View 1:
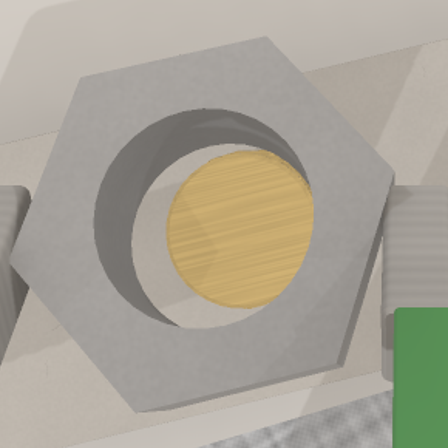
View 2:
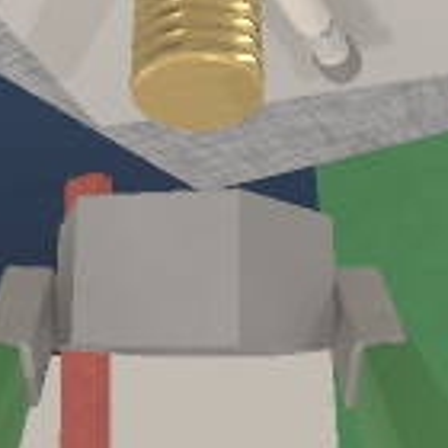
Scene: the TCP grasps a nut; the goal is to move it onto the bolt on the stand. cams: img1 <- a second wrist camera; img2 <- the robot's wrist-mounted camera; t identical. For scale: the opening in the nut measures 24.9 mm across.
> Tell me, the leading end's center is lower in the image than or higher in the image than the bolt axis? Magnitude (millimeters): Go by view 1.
Higher, 0.8 mm
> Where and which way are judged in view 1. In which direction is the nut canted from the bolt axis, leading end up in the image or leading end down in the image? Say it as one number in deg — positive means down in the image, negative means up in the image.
12
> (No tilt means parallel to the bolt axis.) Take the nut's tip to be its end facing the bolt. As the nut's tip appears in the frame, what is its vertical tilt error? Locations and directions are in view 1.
Tip tilted down
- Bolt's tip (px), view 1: (242, 230)
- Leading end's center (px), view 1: (227, 238)
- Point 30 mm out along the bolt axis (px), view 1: (208, 249)
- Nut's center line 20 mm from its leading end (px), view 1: (204, 215)
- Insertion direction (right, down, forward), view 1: [0.00, 0.09, 1.00]
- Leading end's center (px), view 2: (189, 222)
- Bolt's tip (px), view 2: (197, 97)
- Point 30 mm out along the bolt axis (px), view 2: (198, 261)
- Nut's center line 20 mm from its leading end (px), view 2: (188, 349)
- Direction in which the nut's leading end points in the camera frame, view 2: [0.01, -0.92, 0.38]
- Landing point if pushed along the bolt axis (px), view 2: (190, 100)
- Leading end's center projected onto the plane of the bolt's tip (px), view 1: (250, 225)
